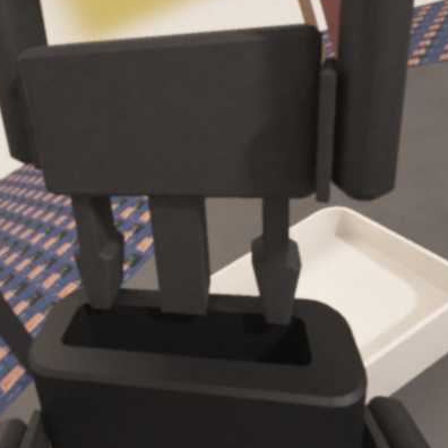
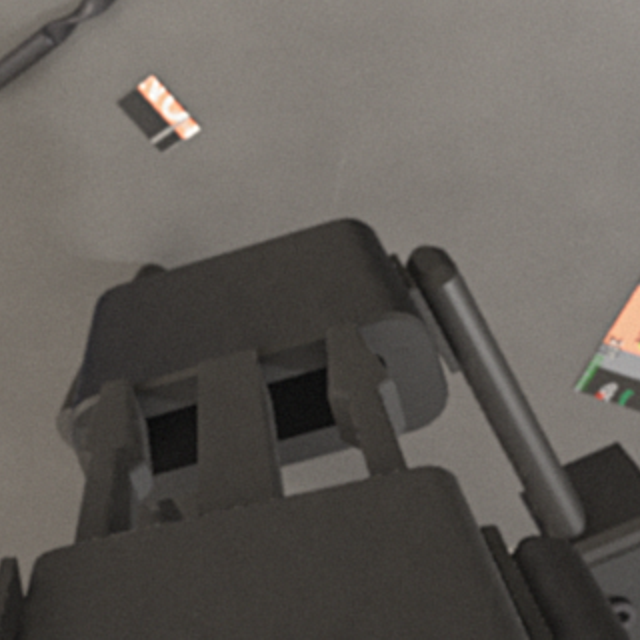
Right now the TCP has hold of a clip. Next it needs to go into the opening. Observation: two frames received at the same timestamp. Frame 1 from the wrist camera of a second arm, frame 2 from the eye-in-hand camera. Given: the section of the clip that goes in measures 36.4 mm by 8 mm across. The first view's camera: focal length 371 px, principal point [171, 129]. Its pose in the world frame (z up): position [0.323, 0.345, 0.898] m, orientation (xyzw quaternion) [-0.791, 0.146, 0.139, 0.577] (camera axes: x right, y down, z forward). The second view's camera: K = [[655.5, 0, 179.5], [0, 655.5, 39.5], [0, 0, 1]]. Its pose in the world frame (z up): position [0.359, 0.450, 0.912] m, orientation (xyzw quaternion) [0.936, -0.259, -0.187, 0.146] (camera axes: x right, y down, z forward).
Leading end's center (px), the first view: [187, 297]
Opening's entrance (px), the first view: [181, 330]
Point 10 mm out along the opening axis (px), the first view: [176, 276]
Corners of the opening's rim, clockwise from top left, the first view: [80, 302], [303, 316], [314, 367], [57, 345]
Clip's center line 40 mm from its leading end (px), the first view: [164, 62]
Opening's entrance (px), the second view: [249, 419]
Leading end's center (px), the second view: [234, 379]
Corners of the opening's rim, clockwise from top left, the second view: [101, 430], [381, 350], [399, 408], [124, 484]
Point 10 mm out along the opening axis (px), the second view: [257, 488]
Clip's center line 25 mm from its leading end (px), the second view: [250, 583]
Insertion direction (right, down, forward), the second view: [0.01, -0.22, 0.98]
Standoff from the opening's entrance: 0.04 cm
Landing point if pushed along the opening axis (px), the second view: [234, 377]
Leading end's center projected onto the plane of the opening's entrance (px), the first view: [187, 299]
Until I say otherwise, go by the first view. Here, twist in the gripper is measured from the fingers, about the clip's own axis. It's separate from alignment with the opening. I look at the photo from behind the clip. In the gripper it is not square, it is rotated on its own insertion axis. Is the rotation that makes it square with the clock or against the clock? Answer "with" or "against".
with
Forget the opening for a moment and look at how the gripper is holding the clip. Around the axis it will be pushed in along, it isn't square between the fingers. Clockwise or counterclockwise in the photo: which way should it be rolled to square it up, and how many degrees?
clockwise, 11 degrees
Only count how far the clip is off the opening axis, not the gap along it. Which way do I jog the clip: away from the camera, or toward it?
toward
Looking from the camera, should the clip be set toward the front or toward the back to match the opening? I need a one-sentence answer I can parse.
It should be set toward the front.
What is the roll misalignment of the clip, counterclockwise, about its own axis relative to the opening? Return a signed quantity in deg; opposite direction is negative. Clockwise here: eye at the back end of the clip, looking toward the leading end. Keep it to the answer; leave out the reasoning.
-2
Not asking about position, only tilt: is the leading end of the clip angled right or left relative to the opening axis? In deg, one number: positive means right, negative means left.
+1
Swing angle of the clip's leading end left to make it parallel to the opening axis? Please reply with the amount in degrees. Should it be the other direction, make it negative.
+1
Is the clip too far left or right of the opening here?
right
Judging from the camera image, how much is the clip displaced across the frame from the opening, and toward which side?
1.4 mm toward the right
